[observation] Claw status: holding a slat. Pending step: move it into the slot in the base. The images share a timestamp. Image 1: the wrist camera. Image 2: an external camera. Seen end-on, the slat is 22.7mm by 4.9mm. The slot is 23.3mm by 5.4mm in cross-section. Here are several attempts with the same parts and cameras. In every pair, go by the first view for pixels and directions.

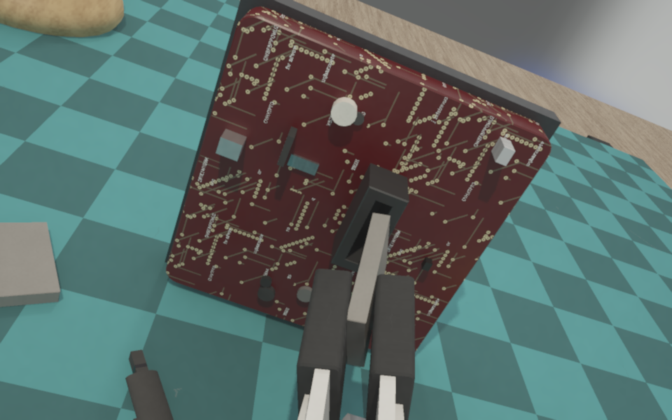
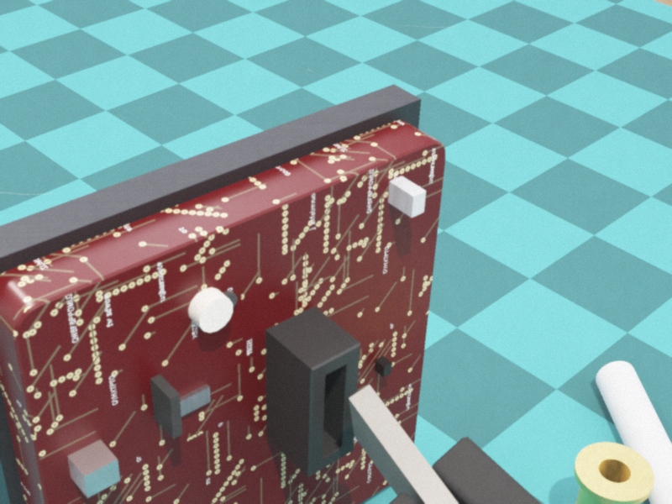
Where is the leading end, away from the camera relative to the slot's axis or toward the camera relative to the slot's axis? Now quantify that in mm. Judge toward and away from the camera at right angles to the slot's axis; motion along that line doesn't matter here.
toward, 2 mm

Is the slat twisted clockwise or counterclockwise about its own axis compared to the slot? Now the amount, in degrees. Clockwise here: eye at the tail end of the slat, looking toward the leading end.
counterclockwise, 20°

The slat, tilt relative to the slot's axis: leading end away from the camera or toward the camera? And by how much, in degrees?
toward, 16°

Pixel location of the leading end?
(380, 239)

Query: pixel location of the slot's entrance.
(368, 234)

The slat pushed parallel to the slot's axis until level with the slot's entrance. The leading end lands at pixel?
(380, 230)

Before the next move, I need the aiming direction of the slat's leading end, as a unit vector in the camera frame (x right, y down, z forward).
[0.23, -0.72, 0.65]

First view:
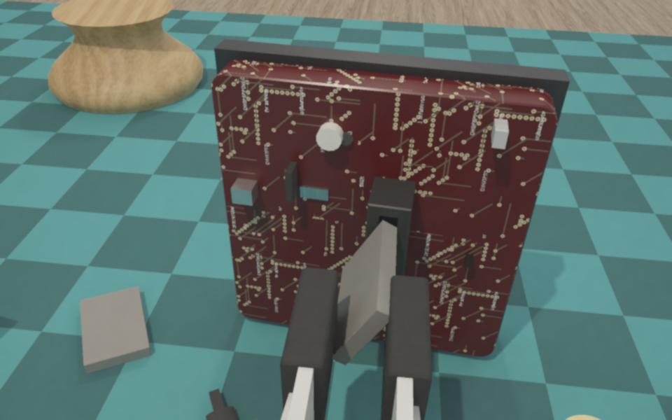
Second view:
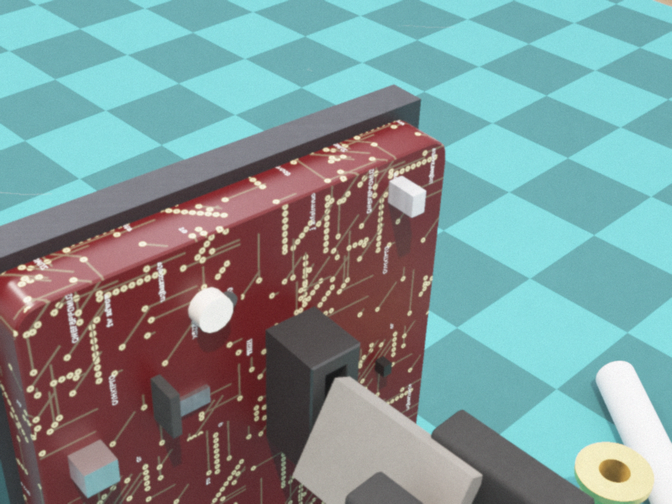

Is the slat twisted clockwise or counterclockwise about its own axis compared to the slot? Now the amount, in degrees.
clockwise, 29°

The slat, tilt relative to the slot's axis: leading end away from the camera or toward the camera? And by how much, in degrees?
0°

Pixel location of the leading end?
(368, 248)

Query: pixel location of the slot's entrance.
(385, 248)

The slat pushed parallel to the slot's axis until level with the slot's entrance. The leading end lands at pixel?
(369, 245)

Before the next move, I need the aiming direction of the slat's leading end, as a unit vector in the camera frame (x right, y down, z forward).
[0.11, -0.59, 0.80]

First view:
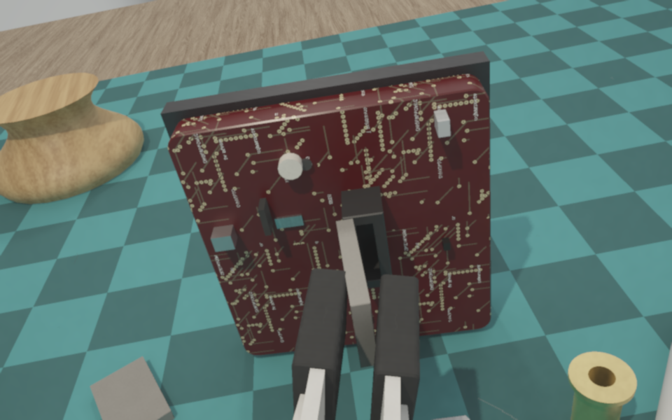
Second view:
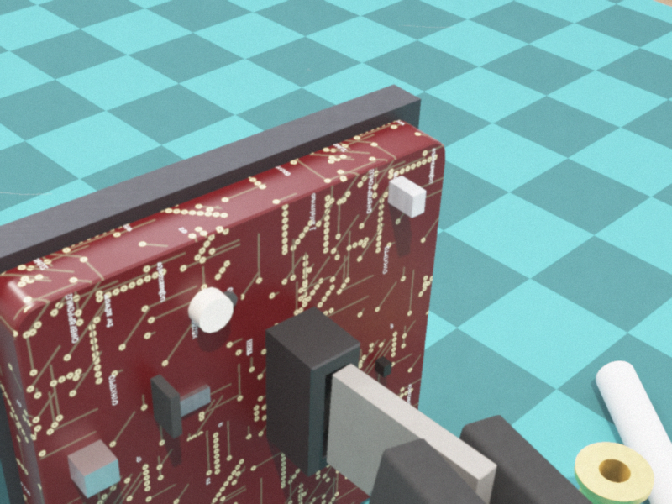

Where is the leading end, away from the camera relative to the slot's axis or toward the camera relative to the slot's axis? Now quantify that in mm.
toward, 8 mm

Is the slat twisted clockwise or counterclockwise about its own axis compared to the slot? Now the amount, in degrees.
clockwise, 2°

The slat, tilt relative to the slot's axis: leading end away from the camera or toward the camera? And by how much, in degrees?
0°

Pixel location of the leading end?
(348, 249)

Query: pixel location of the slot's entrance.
(369, 253)

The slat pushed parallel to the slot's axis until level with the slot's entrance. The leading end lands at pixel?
(348, 235)

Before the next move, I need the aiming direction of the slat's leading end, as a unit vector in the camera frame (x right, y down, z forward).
[-0.10, -0.56, 0.82]
